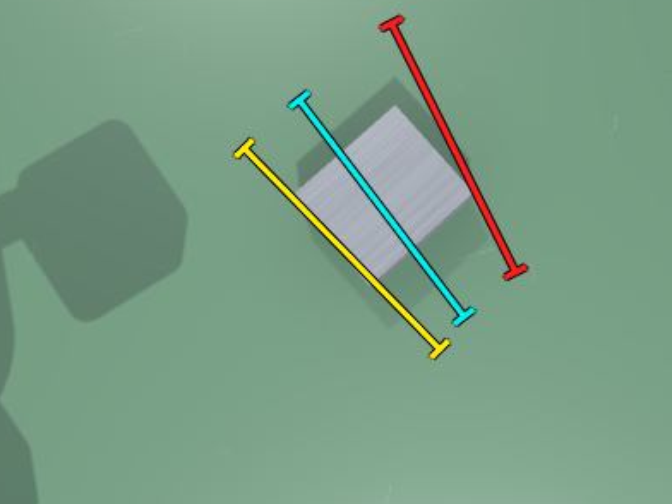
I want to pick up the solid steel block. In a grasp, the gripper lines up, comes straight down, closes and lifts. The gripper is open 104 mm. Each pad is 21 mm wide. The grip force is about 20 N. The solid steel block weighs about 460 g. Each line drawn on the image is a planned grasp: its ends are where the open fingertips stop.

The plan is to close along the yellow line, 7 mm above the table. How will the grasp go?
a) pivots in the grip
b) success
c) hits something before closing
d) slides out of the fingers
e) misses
b
